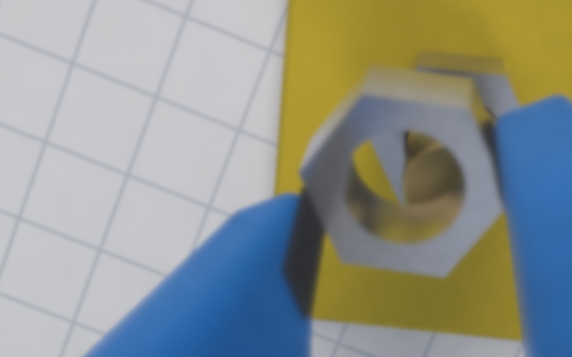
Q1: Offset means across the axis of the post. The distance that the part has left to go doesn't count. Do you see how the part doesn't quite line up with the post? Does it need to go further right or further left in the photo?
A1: It needs to go further right.
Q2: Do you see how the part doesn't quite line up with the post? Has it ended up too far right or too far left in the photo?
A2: It's ended up too far left.
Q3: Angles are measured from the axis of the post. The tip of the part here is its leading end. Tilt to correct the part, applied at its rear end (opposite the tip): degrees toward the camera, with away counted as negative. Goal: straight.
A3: 5°
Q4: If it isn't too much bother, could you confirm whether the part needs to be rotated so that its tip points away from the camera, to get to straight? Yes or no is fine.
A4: Yes
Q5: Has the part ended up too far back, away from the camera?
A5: No
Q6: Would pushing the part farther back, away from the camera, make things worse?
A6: No
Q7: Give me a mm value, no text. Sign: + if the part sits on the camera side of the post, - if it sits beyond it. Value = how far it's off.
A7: 4
